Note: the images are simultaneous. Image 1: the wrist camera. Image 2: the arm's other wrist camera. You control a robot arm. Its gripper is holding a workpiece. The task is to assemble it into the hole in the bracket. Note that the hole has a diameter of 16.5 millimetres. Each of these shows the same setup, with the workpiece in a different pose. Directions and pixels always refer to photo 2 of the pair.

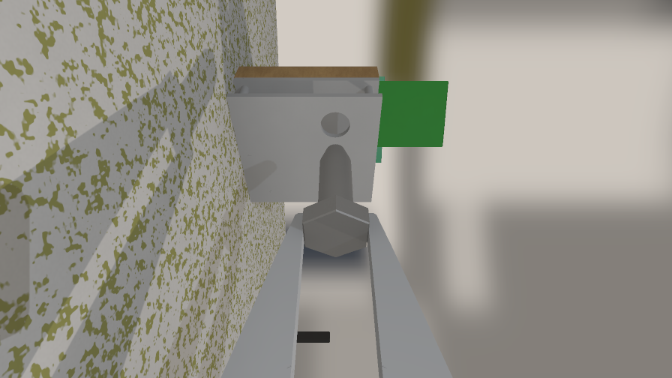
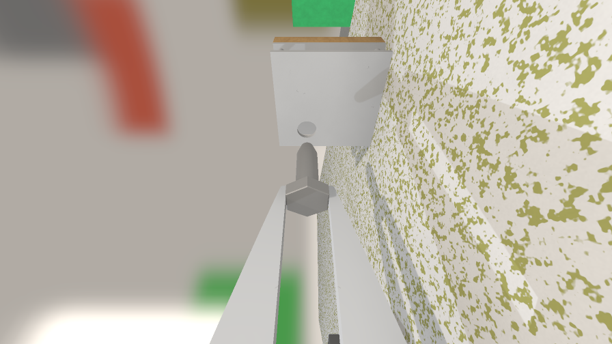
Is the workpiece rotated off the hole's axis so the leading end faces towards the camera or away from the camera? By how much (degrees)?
0.0°

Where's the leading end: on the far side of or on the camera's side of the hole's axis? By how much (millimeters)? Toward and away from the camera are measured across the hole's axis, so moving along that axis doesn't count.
0.0 mm
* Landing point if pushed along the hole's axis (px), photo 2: [306, 129]
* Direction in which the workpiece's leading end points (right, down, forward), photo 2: [0.00, -0.69, 0.72]

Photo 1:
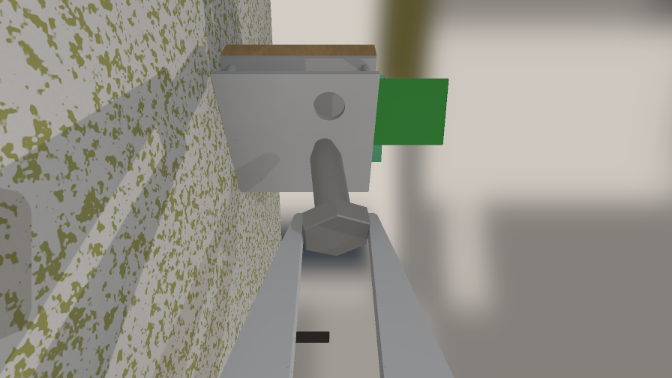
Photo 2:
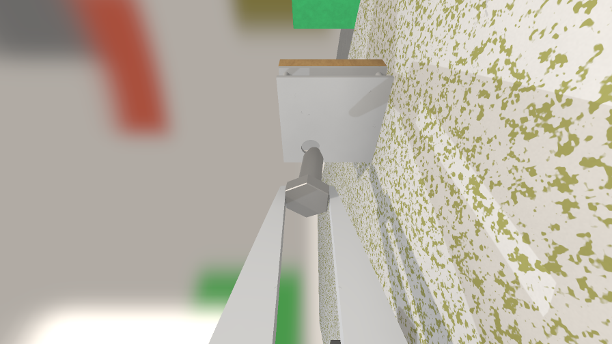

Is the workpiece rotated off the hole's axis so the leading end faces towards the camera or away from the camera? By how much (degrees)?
6.0° away

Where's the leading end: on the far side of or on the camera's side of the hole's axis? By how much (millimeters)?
10.5 mm to the camera's side
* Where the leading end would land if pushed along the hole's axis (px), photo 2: [313, 137]
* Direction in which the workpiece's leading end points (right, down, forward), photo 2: [0.11, -0.62, 0.78]
